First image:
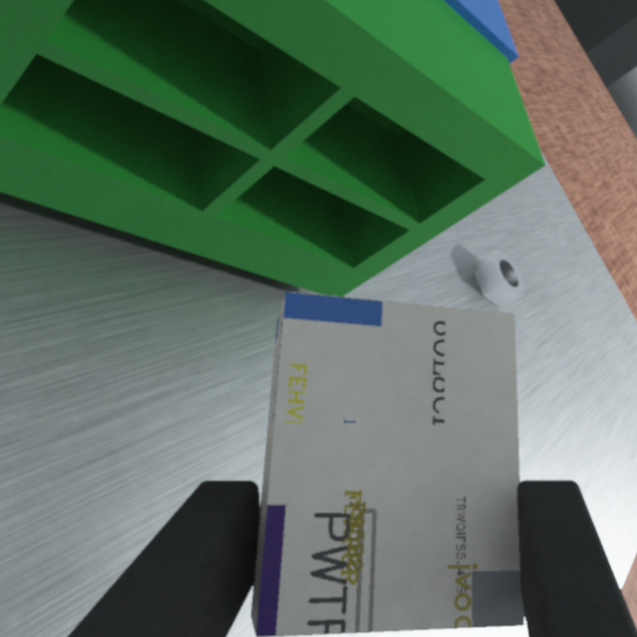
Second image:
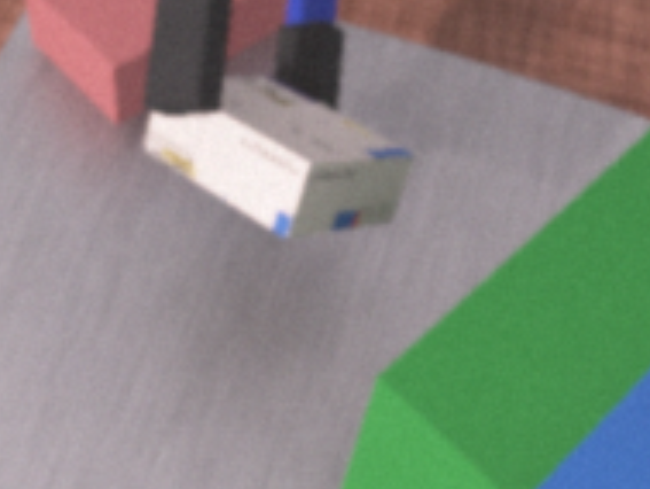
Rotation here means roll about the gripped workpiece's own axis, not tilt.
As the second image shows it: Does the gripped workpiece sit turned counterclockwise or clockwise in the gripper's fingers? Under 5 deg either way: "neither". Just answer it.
Counterclockwise
